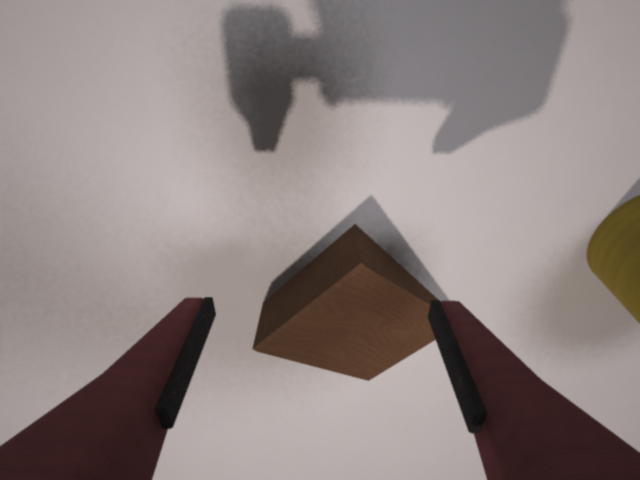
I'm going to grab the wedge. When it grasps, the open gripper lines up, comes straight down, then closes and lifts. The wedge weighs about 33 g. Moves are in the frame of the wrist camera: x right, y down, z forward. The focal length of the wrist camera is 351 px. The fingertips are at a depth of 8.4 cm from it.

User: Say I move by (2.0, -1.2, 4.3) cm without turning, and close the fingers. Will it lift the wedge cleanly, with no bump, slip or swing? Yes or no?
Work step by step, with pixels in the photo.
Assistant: Open fingertips: (305, 250) and (447, 251)
Their height above the table: 0.9 cm
Way in: clear.
The fingers overlap it by 1.7 cm from their tips.
They meet a corner or a slope.
That's too steep for friction to hold.
Answer: No
